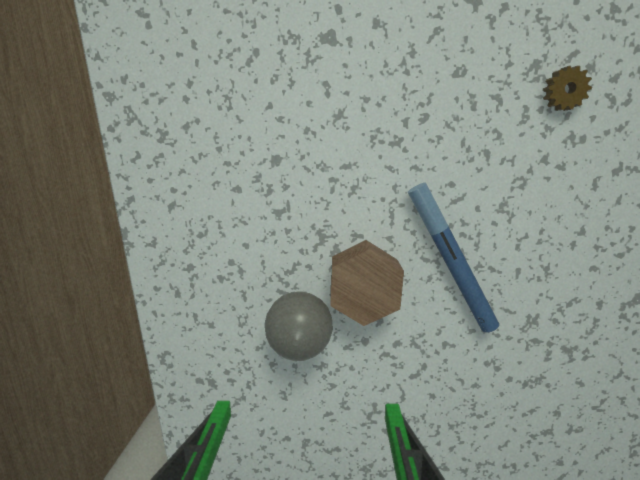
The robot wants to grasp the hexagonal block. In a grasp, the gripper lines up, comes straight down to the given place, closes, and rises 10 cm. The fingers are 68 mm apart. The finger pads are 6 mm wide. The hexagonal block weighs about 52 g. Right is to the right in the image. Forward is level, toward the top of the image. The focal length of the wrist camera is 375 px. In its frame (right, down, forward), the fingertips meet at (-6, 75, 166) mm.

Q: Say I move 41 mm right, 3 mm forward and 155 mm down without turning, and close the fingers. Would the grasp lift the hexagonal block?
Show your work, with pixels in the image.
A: Open fingertips: (327, 281) and (408, 282)
Their height above the table: 15 mm
Way in: clear.
The fingers overlap it by 17 mm from their tips.
Width at the pads: 56 mm
Once gripped, the pads press on it head-on.
Weight: about 52 g
Center of mass: (365, 281), 1 mm horizontally from the middle of where it's gripped
The pads can hold that.
Answer: Yes.
